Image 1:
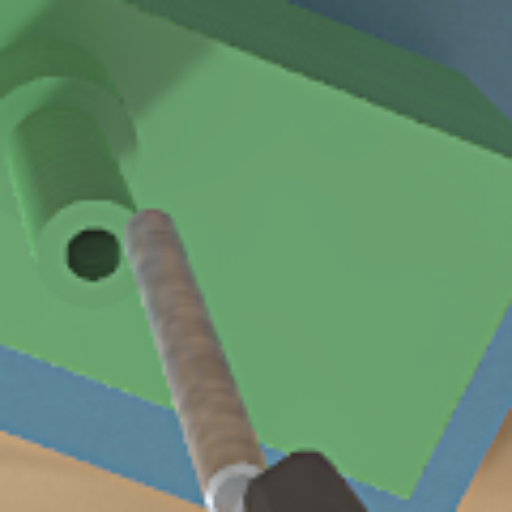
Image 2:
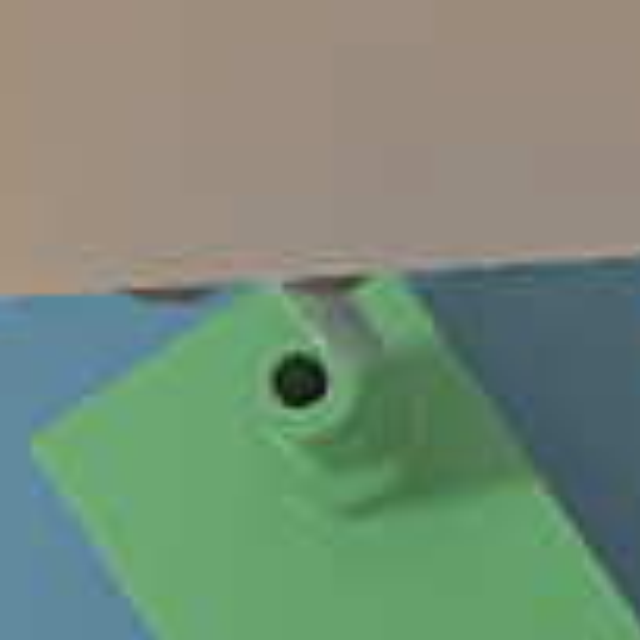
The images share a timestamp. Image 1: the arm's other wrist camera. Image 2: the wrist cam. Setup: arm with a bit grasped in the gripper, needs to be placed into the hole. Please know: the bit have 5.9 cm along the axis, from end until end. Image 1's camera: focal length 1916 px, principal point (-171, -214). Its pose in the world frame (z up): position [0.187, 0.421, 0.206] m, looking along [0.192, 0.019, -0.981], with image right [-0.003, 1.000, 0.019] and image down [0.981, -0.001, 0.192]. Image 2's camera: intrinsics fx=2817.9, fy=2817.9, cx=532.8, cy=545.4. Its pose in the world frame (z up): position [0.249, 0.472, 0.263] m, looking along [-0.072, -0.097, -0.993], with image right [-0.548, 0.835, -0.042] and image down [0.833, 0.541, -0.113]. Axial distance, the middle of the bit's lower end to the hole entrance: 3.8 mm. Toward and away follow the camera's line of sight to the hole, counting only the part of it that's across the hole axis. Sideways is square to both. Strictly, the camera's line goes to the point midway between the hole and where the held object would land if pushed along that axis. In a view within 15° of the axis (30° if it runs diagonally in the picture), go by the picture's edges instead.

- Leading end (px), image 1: (149, 232)
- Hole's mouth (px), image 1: (93, 254)
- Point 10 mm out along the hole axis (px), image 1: (122, 333)
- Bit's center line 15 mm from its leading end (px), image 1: (195, 365)
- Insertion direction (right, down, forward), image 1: [-0.02, -0.19, 0.98]
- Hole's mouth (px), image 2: (299, 380)
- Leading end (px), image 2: (357, 348)
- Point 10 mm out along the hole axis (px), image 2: (277, 350)
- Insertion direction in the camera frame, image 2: [0.04, 0.11, 0.99]
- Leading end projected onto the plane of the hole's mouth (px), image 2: (364, 360)
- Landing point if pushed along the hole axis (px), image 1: (137, 205)

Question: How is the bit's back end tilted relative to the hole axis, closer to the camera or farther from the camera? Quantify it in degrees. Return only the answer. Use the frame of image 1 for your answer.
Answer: 0°

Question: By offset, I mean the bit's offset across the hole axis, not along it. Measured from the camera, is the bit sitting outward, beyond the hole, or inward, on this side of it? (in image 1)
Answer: Inward

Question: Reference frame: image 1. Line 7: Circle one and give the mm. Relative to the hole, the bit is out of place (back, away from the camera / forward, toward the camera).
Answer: Forward, toward the camera, 1.9 mm

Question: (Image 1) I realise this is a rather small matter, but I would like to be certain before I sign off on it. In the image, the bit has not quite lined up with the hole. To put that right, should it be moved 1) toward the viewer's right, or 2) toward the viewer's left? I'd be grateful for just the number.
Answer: 2
